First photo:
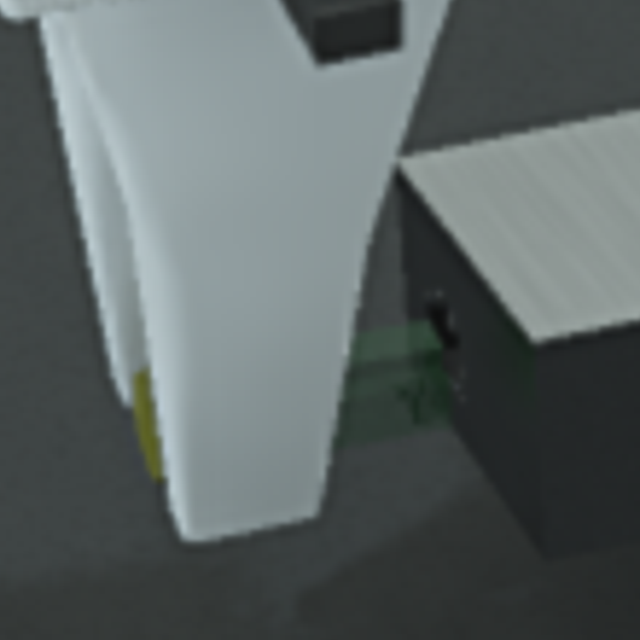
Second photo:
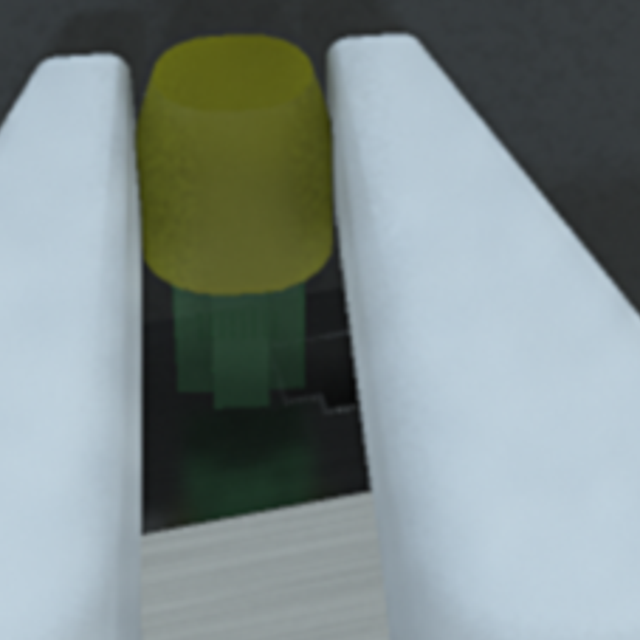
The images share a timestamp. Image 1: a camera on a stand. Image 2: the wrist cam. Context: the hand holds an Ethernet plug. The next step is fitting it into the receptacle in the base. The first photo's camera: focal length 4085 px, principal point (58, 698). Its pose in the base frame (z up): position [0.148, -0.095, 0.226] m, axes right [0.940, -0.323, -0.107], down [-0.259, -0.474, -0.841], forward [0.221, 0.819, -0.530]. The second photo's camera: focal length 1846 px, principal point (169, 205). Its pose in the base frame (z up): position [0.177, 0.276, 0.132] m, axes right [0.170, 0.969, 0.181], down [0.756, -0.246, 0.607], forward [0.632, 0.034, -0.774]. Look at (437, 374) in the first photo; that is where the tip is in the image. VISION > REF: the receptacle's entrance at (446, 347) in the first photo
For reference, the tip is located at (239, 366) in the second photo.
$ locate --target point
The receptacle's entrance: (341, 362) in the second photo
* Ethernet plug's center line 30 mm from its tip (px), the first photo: (177, 421)
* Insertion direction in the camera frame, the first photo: [0.97, -0.21, 0.14]
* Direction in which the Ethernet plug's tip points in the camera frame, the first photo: [0.98, -0.18, 0.12]
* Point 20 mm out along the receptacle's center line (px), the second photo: (337, 201)
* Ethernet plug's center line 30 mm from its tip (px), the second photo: (233, 108)
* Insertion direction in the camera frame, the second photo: [0.07, 0.78, 0.63]
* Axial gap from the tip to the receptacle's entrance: 4.2 mm
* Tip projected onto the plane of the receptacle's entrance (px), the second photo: (242, 399)
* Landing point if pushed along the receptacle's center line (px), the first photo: (473, 367)
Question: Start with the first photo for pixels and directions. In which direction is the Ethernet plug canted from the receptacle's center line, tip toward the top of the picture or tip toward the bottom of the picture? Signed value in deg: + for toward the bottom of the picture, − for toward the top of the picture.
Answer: +1
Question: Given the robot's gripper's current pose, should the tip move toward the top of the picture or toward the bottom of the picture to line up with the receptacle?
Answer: Up
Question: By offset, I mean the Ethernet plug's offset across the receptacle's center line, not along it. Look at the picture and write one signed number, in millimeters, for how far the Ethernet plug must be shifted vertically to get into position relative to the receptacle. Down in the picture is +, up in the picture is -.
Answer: -2.8 mm
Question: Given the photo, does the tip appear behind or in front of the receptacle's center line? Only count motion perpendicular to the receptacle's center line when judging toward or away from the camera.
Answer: In front
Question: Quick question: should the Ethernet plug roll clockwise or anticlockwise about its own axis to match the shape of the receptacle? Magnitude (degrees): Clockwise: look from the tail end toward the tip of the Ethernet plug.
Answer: Anticlockwise, 10°
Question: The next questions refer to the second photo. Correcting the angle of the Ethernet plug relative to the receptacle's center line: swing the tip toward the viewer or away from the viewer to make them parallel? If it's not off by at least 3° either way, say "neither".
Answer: neither
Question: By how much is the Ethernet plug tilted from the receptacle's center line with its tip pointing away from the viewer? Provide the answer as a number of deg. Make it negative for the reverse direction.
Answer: 0
